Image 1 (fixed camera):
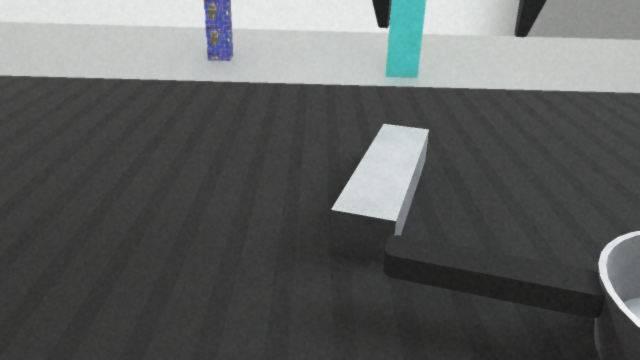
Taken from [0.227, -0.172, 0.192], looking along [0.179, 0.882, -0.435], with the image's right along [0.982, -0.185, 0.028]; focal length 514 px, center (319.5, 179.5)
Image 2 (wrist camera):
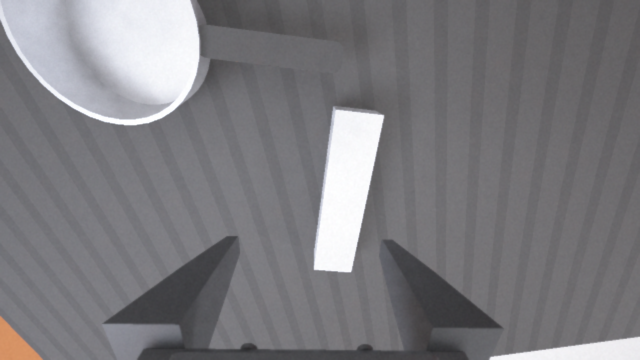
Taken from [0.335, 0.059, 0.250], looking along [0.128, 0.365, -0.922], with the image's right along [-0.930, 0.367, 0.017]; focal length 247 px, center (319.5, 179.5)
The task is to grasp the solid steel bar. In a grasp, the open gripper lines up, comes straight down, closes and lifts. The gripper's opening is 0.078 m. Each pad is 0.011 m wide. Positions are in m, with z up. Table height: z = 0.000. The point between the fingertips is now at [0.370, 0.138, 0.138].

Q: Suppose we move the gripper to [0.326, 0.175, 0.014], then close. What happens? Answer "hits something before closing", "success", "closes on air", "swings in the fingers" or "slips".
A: hits something before closing

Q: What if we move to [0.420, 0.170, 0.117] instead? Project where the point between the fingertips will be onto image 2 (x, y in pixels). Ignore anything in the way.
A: [262, 283]

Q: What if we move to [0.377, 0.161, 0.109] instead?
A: [314, 247]
